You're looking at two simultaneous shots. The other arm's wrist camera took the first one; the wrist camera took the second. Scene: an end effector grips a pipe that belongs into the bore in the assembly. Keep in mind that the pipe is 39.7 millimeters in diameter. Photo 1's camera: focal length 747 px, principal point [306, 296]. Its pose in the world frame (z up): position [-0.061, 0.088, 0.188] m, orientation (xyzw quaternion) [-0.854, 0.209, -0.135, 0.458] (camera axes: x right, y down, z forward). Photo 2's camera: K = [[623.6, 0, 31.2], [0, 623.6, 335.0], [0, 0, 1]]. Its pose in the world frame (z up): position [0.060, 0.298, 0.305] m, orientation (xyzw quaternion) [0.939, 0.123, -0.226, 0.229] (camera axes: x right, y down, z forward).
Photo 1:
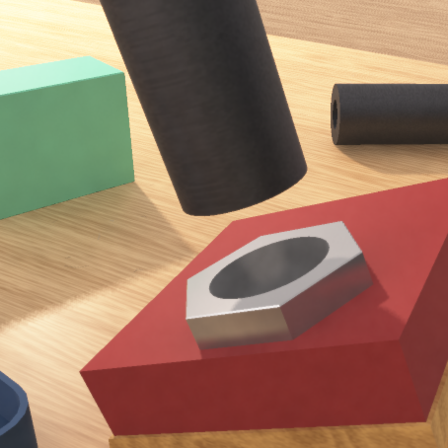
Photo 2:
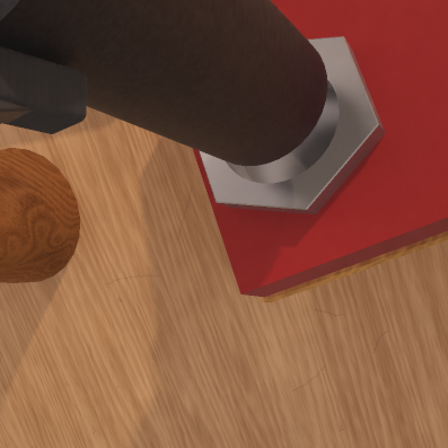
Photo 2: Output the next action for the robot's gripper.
Tilt the pipe's tail end 3.3 degrees toward the top of the picture, pivoting on its tip. Move the pipe 0.003 m to the left. Then push it straight in.
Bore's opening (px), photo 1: [268, 266]
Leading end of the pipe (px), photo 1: [244, 186]
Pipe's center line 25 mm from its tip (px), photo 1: [216, 106]
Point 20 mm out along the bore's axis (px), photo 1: [245, 208]
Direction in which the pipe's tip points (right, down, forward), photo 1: [0.29, 0.85, 0.44]
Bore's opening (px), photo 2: [275, 124]
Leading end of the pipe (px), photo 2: [258, 99]
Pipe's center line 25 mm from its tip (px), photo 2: [226, 79]
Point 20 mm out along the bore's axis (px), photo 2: [255, 108]
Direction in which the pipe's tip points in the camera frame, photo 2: [0.63, -0.07, 0.78]
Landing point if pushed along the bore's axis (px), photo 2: [284, 121]
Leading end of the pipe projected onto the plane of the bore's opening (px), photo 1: [274, 261]

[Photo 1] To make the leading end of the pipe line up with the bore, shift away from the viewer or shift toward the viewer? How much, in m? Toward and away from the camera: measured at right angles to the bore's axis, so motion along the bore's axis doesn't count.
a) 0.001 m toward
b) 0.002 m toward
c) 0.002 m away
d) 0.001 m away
b
